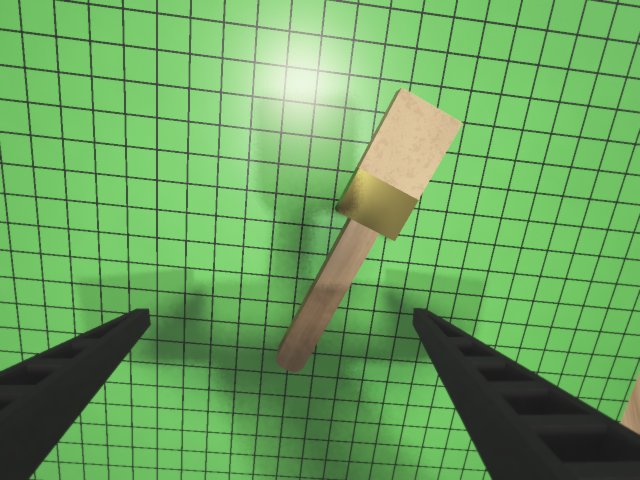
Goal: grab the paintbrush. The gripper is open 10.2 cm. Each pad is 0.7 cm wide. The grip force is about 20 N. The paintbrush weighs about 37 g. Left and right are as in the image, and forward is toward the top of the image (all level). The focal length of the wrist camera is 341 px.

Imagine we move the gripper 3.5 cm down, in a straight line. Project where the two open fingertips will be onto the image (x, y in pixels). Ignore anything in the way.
[183, 282] and [391, 283]

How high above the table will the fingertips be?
3.9 cm

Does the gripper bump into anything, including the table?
No
